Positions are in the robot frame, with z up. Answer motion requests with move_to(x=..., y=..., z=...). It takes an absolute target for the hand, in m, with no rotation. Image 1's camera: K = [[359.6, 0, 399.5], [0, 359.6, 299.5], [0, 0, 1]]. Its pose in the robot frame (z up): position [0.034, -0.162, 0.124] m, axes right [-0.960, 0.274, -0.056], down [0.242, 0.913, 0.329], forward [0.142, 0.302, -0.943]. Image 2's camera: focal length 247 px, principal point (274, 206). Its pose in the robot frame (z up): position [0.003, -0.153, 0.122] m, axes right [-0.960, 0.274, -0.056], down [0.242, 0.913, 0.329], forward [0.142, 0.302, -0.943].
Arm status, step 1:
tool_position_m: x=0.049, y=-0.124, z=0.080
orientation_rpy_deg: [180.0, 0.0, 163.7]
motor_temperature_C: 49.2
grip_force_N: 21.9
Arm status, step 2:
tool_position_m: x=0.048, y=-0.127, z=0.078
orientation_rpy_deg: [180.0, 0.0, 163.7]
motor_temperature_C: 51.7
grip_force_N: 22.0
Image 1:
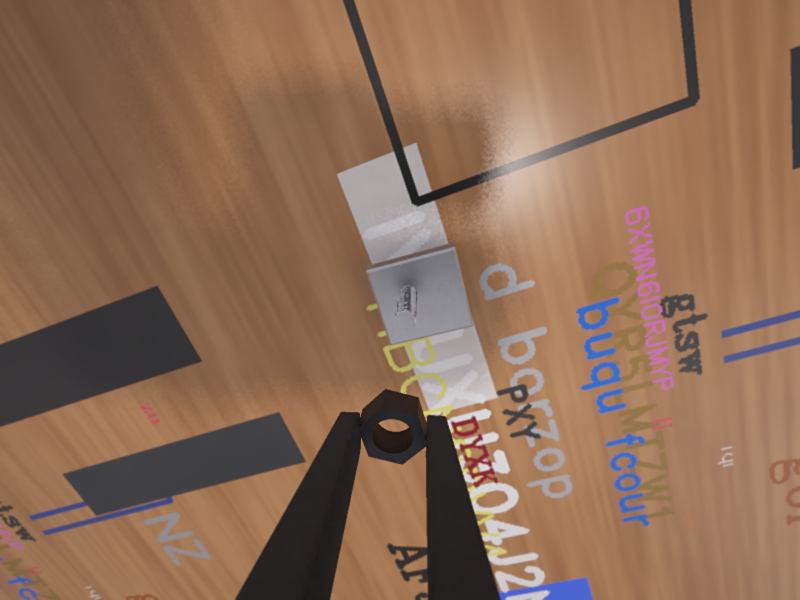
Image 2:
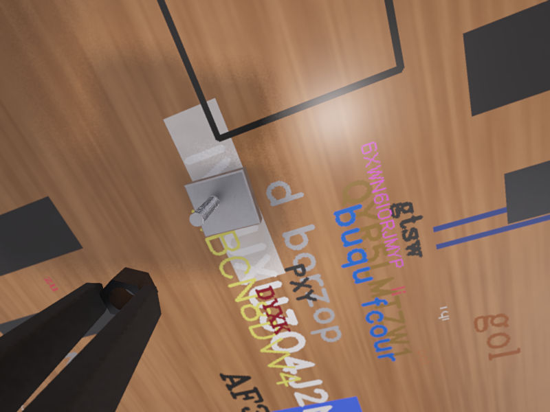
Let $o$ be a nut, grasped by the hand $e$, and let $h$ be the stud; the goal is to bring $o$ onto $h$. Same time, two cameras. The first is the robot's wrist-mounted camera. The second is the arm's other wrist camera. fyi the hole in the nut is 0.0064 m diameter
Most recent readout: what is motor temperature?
51.7 C
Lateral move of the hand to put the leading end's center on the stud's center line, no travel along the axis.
move_to(x=0.048, y=-0.127, z=0.078)
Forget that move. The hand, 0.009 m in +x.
move_to(x=0.057, y=-0.127, z=0.078)
